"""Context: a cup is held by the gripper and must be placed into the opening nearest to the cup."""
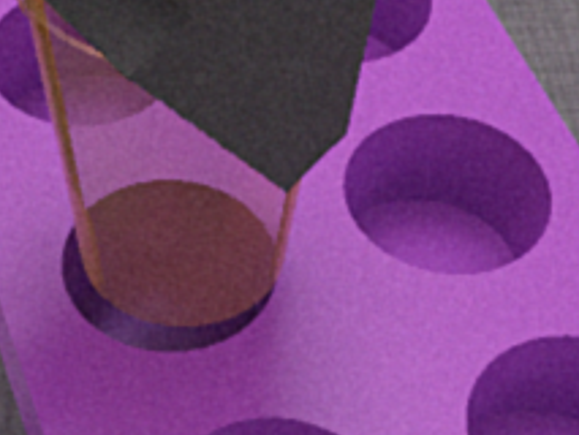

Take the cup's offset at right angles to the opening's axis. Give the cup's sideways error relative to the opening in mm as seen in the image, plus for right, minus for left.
+2 mm

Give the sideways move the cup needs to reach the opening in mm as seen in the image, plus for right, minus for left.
-2 mm

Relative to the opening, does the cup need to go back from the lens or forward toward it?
Forward toward the lens, 2 mm.

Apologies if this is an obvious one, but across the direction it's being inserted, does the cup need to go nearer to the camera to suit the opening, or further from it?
nearer
